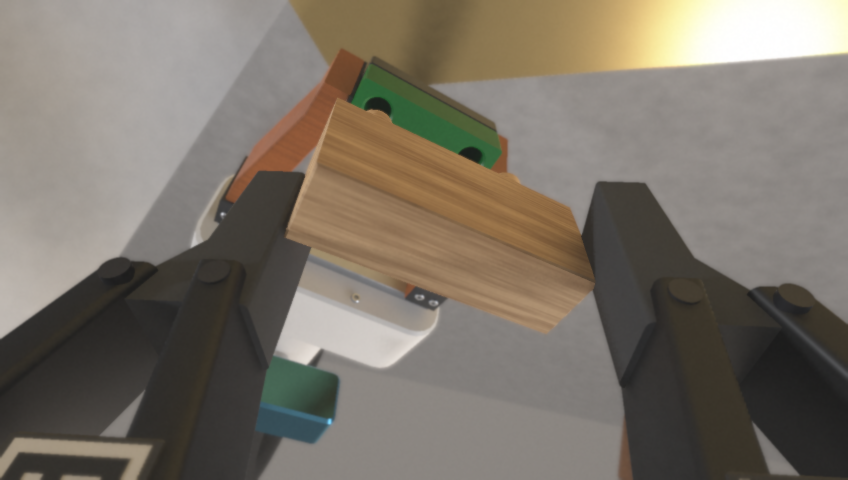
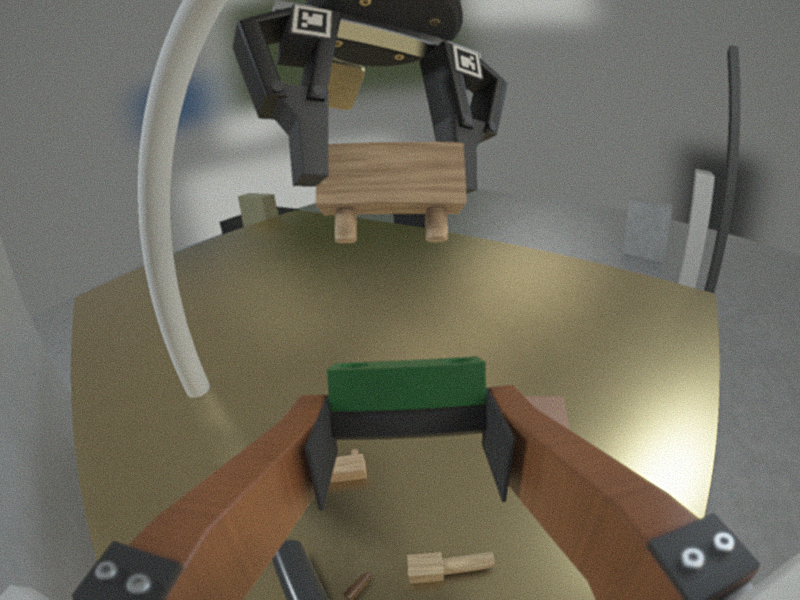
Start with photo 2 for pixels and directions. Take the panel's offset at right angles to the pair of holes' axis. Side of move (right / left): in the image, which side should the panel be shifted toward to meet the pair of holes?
Right
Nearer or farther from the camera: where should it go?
nearer
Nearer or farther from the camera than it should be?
farther
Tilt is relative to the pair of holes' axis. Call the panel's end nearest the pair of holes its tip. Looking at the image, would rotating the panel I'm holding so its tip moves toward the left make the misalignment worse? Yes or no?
Yes
